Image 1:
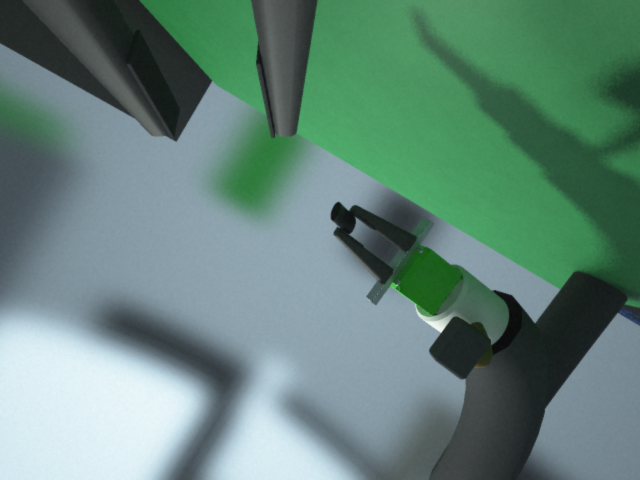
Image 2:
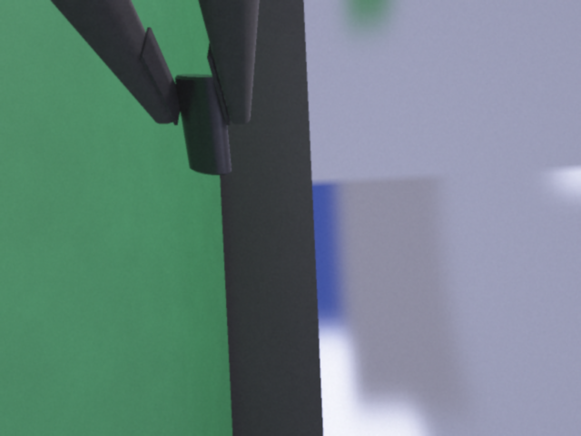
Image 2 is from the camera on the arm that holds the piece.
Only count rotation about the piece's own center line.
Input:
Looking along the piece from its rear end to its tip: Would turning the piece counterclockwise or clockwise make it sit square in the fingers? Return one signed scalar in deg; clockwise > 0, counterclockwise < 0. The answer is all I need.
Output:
-22.4
